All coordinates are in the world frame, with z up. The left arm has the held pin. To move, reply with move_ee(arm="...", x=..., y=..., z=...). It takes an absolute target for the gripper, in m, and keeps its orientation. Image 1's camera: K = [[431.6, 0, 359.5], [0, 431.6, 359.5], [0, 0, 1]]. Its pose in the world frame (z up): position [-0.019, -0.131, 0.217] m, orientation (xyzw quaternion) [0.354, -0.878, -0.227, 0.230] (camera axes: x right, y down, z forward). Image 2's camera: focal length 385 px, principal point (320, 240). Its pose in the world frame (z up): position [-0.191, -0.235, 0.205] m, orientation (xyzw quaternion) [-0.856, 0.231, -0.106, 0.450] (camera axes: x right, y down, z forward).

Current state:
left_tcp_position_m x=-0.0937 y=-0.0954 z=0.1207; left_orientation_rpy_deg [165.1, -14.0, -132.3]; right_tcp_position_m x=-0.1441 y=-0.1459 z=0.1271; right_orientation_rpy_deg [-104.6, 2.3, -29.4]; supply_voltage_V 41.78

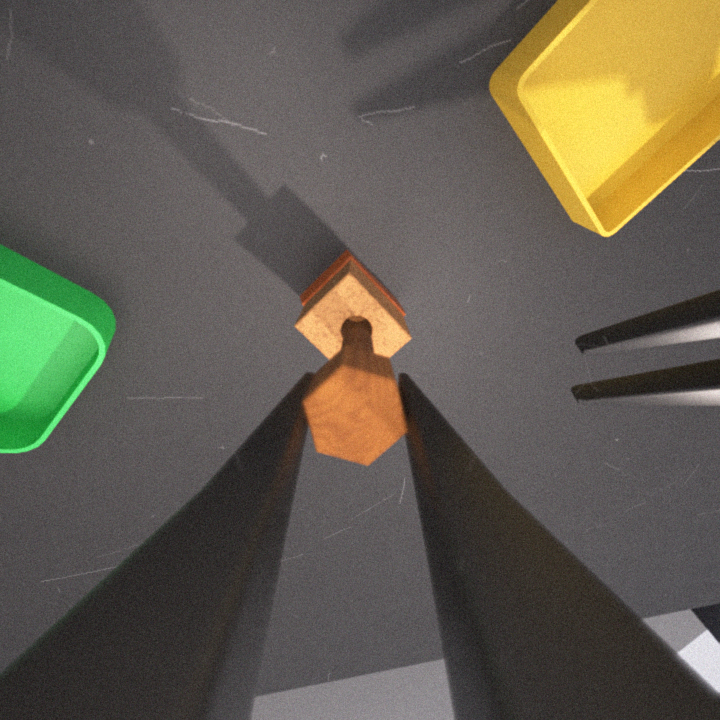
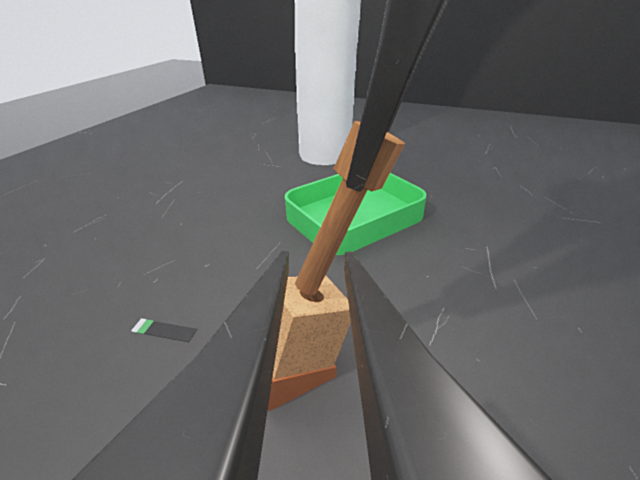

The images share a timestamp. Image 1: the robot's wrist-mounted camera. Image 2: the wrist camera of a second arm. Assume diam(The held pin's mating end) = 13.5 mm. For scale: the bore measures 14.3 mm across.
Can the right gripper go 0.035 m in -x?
move_ee(arm="right", x=-0.1791, y=-0.1459, z=0.1271)
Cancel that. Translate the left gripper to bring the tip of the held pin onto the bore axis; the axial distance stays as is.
move_ee(arm="left", x=-0.0905, y=-0.0980, z=0.1195)
